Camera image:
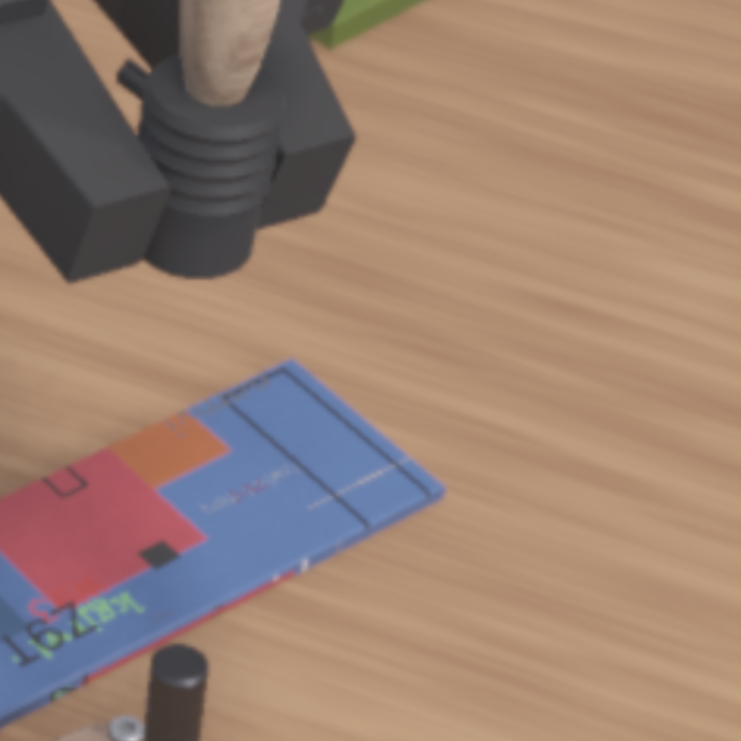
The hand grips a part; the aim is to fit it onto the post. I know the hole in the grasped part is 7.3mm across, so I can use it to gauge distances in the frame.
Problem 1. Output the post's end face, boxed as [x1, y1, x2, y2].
[155, 643, 205, 680]

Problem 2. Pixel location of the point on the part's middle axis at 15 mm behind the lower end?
[211, 113]

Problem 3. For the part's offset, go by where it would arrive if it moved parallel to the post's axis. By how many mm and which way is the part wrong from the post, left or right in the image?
3.6 mm left

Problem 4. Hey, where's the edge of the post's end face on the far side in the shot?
[182, 644]

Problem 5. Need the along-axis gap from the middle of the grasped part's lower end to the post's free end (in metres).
0.0609

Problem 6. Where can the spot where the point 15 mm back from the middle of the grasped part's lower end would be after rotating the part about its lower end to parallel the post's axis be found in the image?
[203, 116]

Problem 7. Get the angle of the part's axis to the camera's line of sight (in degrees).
54

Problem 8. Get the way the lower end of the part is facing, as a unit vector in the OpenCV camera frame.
[-0.08, 0.69, 0.72]

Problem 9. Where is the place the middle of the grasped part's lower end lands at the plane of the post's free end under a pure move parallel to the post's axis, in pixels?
[146, 671]

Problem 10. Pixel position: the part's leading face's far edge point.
[194, 206]

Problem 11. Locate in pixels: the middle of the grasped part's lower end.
[190, 243]

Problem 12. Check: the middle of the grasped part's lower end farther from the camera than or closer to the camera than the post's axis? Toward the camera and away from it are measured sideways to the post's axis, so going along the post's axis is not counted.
Closer

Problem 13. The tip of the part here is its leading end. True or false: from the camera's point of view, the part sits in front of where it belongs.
True

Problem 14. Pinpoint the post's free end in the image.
[180, 662]
